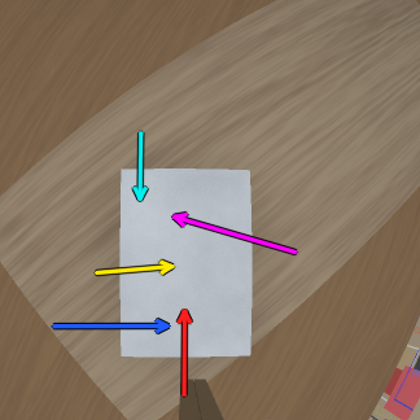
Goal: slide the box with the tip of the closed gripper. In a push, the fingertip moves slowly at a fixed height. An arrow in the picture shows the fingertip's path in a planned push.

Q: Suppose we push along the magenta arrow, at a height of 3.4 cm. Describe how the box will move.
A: It slides, and turns counterclockwise by about 30° (seen from above).
